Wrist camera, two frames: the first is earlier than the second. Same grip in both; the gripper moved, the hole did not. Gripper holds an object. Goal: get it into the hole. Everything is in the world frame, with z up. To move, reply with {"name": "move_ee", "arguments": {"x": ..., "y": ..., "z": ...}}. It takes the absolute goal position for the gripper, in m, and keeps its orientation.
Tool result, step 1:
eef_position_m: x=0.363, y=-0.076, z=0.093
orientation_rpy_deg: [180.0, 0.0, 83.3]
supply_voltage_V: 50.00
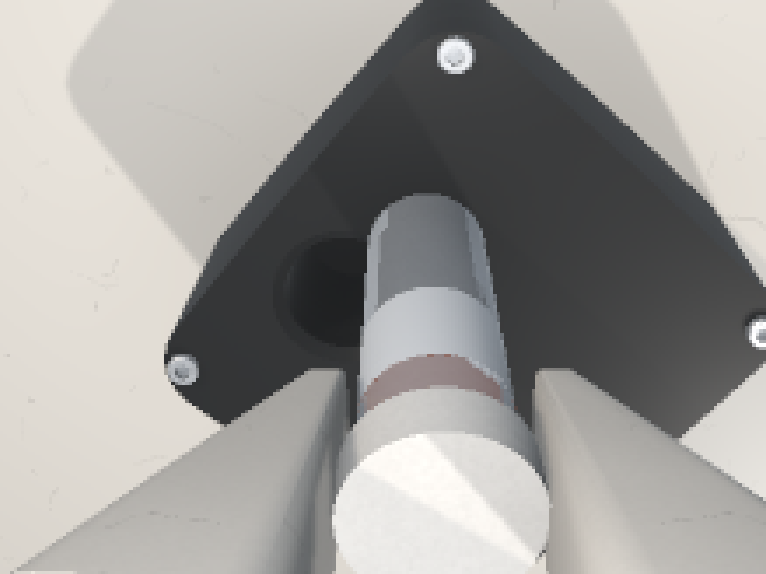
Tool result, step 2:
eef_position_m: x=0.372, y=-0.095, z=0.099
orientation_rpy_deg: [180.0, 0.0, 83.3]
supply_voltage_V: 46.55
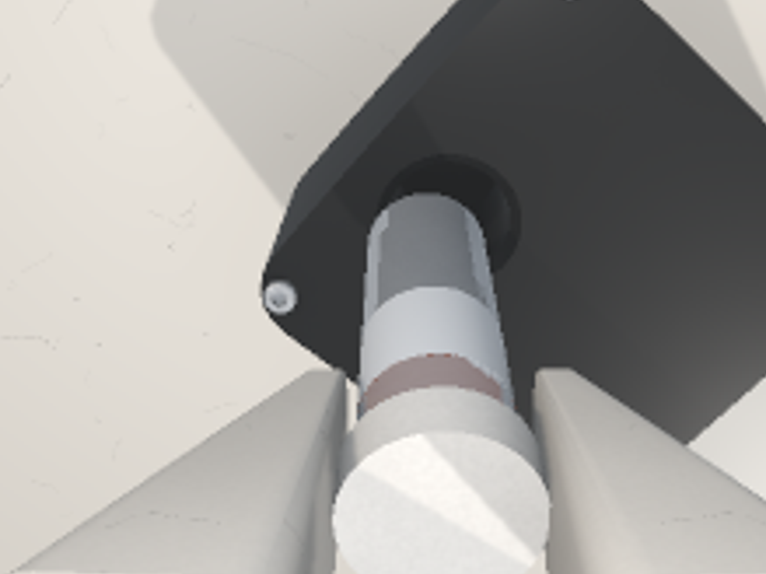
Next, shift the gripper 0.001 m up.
{"name": "move_ee", "arguments": {"x": 0.372, "y": -0.095, "z": 0.100}}
